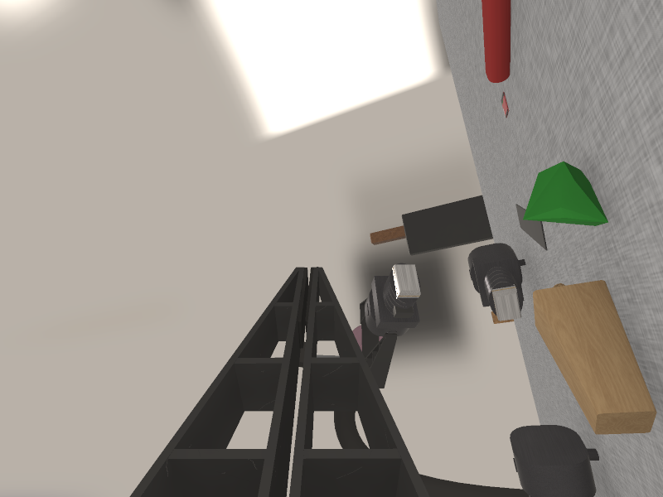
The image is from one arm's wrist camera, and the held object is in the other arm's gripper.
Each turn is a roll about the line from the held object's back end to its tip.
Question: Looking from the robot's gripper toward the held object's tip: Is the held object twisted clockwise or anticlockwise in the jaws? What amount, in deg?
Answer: 4° clockwise
